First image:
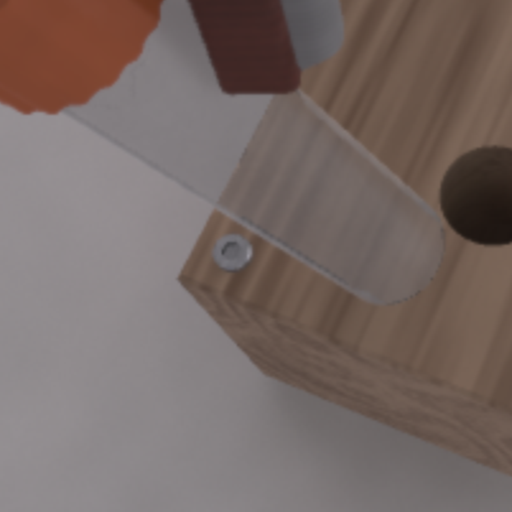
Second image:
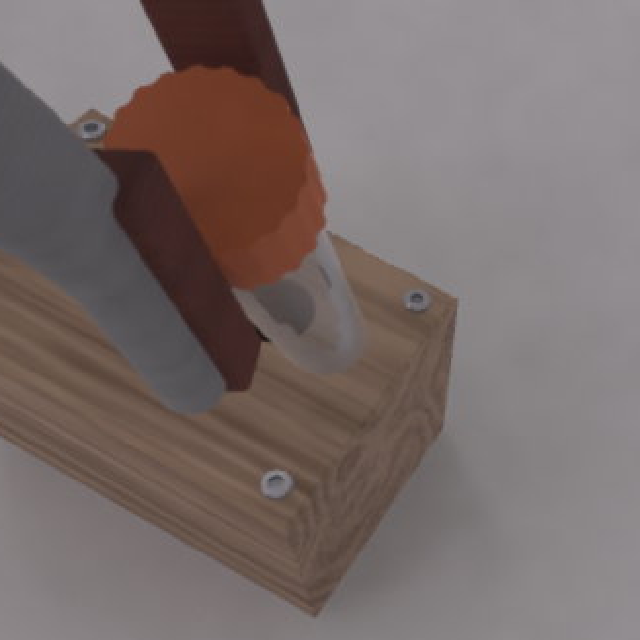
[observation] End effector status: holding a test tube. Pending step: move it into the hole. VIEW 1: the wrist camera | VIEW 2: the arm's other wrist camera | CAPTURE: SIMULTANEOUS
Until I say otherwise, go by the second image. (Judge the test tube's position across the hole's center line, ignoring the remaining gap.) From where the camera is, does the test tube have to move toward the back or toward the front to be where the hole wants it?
back

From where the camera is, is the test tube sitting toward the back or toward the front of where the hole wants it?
front

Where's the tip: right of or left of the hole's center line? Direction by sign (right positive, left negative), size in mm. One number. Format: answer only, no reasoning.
7

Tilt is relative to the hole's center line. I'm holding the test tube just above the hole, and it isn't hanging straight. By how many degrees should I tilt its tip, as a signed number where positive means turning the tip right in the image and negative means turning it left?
-8°

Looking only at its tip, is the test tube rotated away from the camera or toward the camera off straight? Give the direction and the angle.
Away from the camera, 19°

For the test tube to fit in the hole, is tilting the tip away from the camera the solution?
No

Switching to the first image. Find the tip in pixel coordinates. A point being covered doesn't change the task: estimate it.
(395, 252)

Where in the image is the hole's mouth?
(493, 195)

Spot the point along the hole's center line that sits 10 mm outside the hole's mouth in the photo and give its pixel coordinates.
(493, 162)

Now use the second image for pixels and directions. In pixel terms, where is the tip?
(325, 336)

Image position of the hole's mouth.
(274, 309)

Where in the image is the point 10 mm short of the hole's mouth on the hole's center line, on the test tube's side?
(267, 274)

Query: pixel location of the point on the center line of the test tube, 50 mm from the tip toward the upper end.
(244, 216)

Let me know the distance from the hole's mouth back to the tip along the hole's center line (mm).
12 mm

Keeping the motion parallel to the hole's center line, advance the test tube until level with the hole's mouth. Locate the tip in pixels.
(330, 373)

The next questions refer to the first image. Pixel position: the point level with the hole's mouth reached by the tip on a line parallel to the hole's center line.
(403, 283)
